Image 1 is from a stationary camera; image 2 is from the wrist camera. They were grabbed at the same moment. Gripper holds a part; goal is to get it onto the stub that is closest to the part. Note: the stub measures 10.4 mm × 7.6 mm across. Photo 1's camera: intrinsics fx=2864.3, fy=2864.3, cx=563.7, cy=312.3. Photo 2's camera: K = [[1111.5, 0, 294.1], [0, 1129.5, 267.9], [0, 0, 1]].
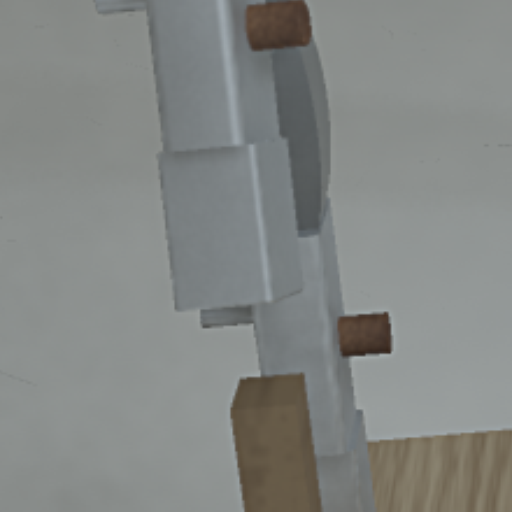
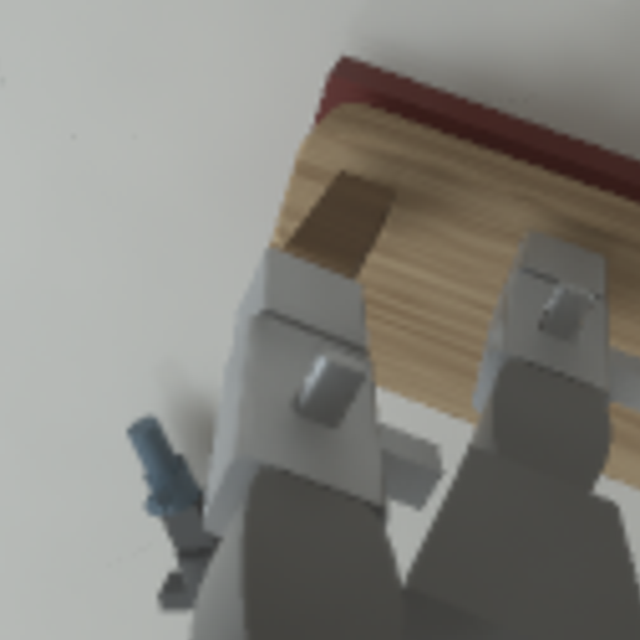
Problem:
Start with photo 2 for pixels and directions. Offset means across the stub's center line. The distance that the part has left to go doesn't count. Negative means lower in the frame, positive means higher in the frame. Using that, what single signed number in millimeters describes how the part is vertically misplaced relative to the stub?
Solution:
+1.5 mm
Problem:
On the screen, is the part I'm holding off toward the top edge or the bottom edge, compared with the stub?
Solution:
top
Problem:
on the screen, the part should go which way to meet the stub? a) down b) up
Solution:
a
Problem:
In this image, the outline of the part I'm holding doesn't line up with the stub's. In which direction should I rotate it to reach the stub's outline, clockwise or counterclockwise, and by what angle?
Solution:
Counterclockwise, 8°.
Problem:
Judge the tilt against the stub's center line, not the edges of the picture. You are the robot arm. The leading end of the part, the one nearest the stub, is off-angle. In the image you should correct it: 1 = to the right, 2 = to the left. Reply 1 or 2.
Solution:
1
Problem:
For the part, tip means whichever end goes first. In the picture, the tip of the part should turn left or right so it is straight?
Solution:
right
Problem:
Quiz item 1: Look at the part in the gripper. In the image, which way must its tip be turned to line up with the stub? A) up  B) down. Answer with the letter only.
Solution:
B
